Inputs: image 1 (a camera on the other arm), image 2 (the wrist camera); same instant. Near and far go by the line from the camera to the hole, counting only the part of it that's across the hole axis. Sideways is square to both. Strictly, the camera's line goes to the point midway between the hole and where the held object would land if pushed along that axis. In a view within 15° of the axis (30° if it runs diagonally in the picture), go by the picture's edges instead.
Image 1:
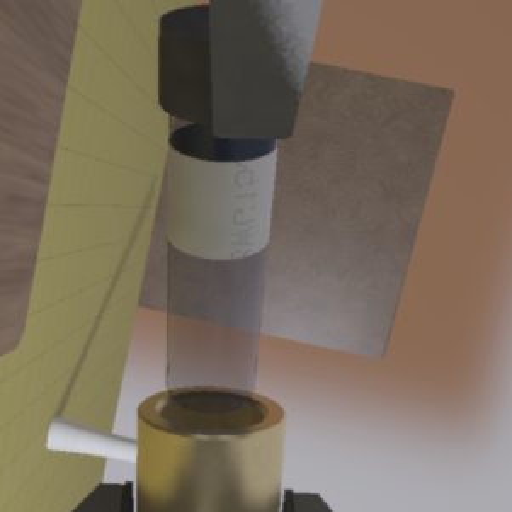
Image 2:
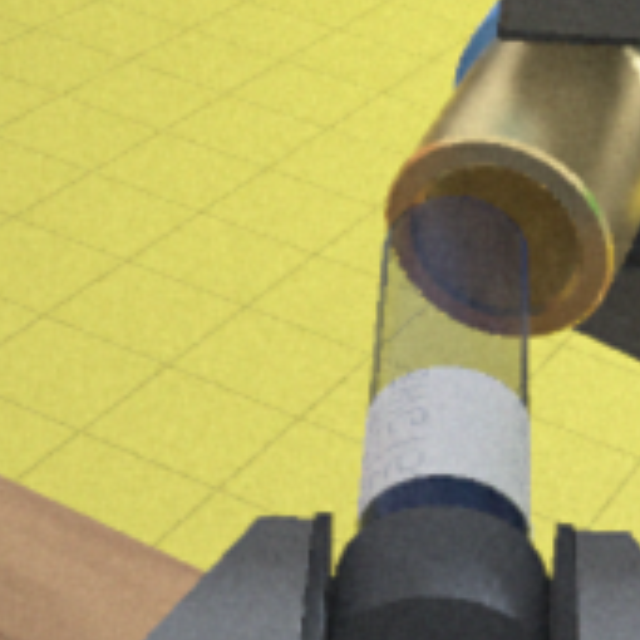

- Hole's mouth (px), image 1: [211, 409]
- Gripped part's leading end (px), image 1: [210, 389]
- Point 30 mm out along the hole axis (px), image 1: [222, 177]
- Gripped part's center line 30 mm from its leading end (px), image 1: [220, 180]
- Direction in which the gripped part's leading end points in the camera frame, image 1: [-0.01, 0.79, 0.62]
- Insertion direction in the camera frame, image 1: [-0.02, 0.94, 0.34]
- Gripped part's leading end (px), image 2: [455, 250]
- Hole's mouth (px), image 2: [495, 242]
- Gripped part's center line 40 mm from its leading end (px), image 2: [440, 596]
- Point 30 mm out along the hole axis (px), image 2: [361, 467]
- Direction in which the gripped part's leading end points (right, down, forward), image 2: [0.06, -0.63, 0.78]
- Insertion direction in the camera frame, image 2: [0.37, -0.59, 0.72]
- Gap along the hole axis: 1.8 mm
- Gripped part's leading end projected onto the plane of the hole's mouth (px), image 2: [462, 238]
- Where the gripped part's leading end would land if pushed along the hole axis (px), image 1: [209, 401]

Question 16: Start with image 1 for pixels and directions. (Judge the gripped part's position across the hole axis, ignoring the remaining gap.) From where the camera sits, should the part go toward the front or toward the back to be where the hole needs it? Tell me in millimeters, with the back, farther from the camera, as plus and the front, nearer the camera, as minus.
-2.9 mm

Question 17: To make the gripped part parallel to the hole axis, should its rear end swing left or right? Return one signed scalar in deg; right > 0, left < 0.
0

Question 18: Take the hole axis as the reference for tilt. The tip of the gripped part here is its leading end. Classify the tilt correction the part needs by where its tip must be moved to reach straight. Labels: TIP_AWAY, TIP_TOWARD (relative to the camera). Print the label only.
TIP_TOWARD

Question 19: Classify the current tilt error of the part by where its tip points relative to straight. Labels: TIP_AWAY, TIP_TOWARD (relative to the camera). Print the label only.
TIP_AWAY

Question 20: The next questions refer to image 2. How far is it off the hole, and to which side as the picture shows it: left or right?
2.5 mm to the left

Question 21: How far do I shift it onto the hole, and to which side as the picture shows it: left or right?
2.5 mm to the right

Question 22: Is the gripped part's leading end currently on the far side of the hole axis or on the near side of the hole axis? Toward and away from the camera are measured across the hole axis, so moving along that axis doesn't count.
Far side

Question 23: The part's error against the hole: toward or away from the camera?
Away
